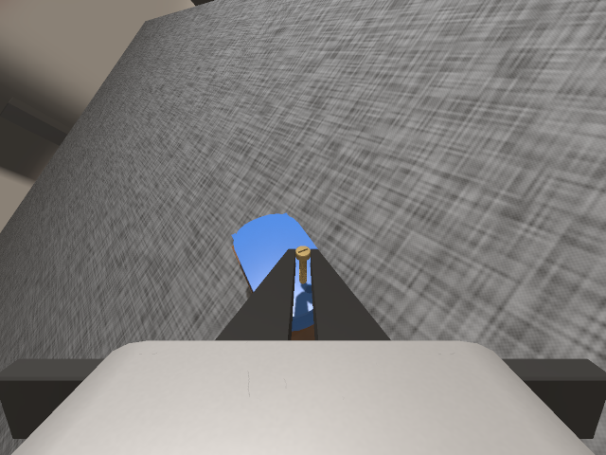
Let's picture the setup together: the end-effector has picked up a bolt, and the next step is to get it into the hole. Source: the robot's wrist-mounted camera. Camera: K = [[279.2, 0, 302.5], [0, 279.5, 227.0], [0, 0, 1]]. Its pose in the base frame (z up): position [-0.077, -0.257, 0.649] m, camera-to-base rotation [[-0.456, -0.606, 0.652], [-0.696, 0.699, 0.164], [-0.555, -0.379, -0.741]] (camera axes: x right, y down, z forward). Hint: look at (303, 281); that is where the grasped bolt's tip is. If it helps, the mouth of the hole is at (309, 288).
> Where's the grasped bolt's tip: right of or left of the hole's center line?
Left

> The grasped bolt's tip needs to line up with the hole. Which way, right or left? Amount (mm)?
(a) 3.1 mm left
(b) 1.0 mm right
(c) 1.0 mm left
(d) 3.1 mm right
d

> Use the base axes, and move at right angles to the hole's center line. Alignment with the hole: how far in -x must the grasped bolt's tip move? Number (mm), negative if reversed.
4.7

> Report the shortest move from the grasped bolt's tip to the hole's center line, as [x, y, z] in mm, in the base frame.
[-4.7, -1.3, -0.8]

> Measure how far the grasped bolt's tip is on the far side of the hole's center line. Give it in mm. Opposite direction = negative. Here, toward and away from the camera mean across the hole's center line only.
3.8

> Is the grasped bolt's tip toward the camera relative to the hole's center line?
No

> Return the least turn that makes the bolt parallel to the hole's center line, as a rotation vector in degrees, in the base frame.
[-6, -1, -1]

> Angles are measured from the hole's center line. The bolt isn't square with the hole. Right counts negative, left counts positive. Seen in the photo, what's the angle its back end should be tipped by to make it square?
5°

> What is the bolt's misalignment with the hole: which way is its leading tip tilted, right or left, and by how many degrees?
Left, 5 degrees

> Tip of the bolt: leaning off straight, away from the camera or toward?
Toward
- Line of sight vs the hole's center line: 32 deg
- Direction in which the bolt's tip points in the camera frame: [0.00, 0.75, 0.66]
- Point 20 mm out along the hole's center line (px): (307, 266)
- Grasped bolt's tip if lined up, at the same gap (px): (309, 286)
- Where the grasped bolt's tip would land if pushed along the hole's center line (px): (303, 283)
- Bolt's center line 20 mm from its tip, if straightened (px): (299, 258)
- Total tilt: 6 deg
